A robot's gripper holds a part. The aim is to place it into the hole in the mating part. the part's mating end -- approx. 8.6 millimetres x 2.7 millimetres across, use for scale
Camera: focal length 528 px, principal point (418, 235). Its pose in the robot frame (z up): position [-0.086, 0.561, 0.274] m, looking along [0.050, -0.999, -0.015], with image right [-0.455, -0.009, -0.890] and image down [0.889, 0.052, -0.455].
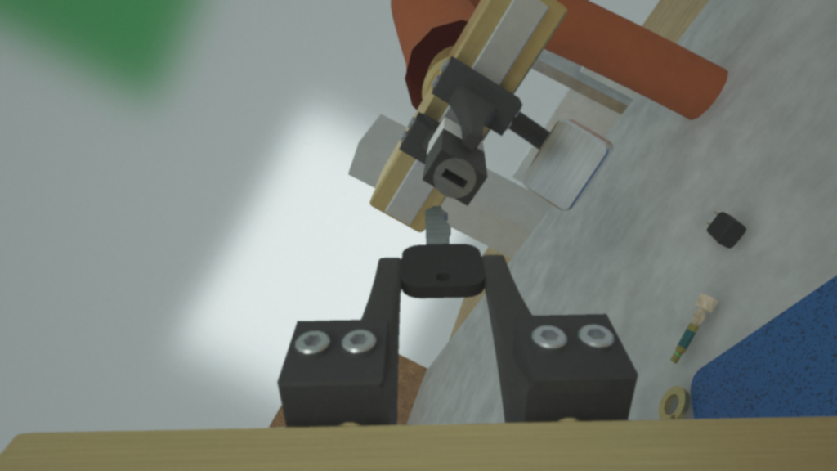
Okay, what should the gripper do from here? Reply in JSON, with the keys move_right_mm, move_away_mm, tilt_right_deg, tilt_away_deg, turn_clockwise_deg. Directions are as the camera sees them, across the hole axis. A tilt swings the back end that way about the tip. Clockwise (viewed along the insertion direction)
{"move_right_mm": 5.3, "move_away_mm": -9.9, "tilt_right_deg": -4, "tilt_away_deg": -2, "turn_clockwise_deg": 32}

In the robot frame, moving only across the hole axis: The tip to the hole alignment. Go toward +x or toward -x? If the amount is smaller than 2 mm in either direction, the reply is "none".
-x

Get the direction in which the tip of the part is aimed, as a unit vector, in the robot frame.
[-0.38, -0.90, 0.20]

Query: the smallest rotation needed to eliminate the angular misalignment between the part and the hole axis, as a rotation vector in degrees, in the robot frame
[4, -2, 0]

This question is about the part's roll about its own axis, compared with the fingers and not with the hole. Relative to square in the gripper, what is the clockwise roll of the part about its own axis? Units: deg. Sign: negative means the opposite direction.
0

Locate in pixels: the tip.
(437, 209)

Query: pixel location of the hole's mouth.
(454, 178)

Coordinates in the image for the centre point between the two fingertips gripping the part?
(441, 263)

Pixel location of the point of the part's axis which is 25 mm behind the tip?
(440, 244)

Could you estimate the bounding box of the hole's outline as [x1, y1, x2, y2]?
[441, 168, 468, 188]

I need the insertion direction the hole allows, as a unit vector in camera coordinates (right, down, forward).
[0.07, -0.44, 0.90]

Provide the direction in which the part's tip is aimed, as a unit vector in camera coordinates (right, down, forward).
[0.00, -0.47, 0.88]

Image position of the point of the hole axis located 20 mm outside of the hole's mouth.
(454, 200)

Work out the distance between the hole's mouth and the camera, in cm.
18.4 cm

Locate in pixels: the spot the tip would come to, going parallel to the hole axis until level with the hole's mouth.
(437, 204)

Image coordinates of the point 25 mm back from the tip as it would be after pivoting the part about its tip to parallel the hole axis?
(434, 241)

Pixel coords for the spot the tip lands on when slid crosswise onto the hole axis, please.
(454, 183)
